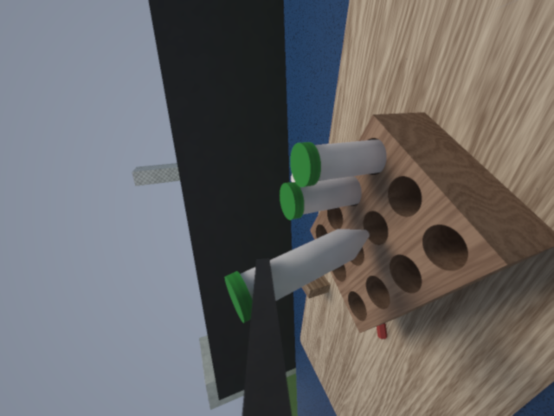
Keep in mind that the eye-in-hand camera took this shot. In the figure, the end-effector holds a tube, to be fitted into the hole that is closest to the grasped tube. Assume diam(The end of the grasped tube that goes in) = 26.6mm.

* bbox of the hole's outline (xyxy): [363, 210, 388, 245]
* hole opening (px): (374, 227)
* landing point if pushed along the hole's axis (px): (375, 231)
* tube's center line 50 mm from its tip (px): (318, 257)
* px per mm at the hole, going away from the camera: 0.8
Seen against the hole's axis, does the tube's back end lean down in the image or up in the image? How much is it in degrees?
down, 10°
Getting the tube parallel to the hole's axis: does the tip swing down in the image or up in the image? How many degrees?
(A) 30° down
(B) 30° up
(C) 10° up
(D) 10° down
D
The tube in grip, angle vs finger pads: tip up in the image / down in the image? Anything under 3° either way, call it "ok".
up
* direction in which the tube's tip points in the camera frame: [0.87, -0.32, 0.38]
